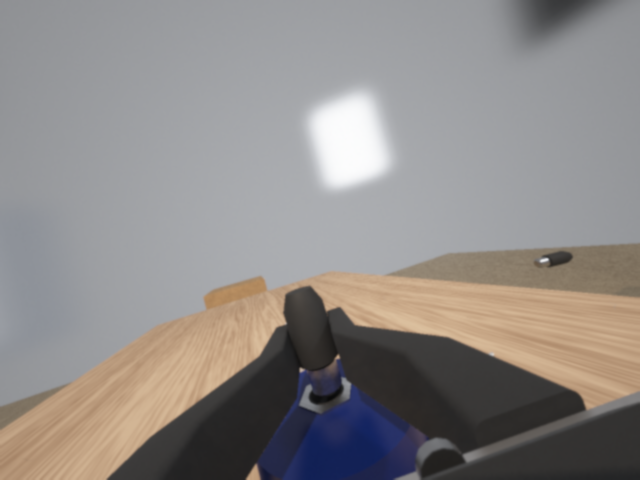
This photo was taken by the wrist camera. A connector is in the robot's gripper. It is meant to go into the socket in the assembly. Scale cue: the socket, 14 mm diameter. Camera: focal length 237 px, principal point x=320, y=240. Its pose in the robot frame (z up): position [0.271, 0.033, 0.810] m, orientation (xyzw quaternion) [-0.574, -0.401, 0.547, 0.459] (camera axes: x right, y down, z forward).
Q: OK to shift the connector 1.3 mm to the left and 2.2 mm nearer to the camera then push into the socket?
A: Not yet. That move goes the wrong way. Tilt the connector's top 2° to the right, pivoting on its tip. Shift the connector 1.3 mm to the left and 2.2 mm further from the camera. Then slide it straight in.
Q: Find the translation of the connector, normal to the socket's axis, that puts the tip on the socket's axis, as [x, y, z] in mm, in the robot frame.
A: [-2.1, -1.4, 0.0]
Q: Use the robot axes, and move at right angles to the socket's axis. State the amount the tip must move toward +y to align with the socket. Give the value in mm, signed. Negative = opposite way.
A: -1.4
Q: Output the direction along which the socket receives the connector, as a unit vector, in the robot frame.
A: [0.00, 0.00, -1.00]
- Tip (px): x=328, y=388
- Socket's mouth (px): x=326, y=391
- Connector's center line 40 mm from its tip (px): x=300, y=299
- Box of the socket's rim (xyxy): [310, 381, 341, 403]
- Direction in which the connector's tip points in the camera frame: [0.30, 0.95, -0.02]
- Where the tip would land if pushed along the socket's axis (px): x=330, y=393
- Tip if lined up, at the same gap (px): x=324, y=387
